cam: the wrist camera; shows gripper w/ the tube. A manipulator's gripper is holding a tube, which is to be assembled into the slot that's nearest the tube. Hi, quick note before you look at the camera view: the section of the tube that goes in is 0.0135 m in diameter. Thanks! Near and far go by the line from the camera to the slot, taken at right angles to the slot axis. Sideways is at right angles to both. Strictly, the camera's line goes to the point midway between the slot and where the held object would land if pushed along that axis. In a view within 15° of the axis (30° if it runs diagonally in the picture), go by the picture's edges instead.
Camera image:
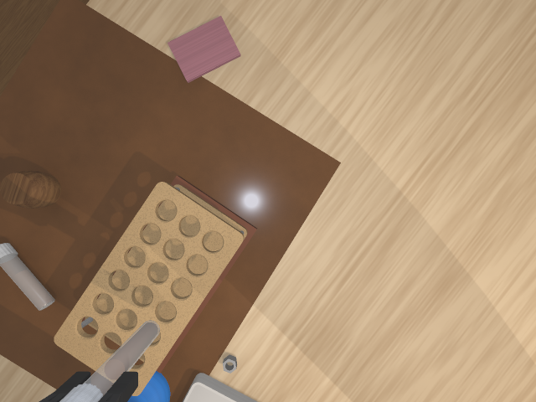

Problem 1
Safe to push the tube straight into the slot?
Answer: Yes. It's lined up and straight, so slide it straight in.
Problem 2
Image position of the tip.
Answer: x=151, y=328
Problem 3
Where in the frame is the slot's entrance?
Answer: x=164, y=312
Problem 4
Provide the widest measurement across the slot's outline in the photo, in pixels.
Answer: 21
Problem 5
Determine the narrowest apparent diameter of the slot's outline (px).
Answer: 21
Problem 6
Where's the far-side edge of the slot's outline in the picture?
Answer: x=157, y=320
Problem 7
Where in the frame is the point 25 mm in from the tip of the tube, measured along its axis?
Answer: x=131, y=350
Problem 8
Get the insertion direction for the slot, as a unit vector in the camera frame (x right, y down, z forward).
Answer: [0.00, 0.00, 1.00]
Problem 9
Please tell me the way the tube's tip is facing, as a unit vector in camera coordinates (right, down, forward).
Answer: [0.00, 0.00, 1.00]
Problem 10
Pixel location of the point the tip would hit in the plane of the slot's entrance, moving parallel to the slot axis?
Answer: x=164, y=313
